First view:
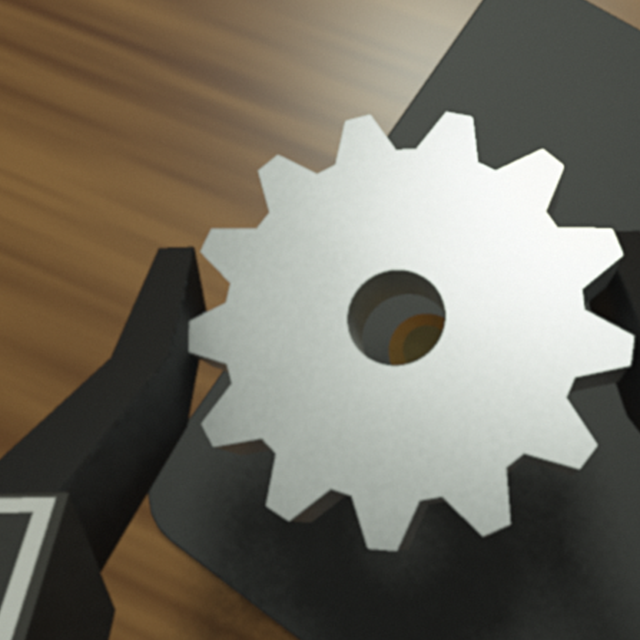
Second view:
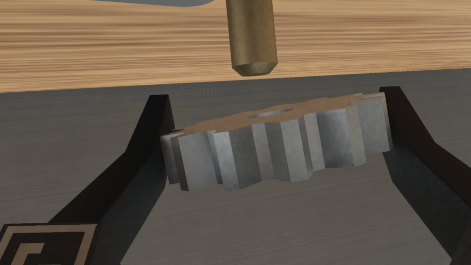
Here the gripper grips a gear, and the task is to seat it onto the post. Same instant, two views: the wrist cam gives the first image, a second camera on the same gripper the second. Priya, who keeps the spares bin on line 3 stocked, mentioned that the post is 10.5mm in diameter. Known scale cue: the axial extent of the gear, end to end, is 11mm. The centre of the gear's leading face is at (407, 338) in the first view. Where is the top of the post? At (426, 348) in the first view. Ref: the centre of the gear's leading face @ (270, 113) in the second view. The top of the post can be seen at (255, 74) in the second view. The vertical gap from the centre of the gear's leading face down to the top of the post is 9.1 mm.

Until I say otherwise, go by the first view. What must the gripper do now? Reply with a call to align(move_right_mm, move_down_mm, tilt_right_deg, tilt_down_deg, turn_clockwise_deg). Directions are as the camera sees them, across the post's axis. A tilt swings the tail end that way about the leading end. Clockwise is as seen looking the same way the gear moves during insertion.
align(2.5, 0.2, 6, 5, 0)
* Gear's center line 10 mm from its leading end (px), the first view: (396, 318)
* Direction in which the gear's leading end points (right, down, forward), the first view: [0.20, 0.24, 0.95]
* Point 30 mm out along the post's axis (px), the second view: (267, 204)
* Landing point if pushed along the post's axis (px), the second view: (266, 73)
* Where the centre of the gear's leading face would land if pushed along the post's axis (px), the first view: (408, 348)
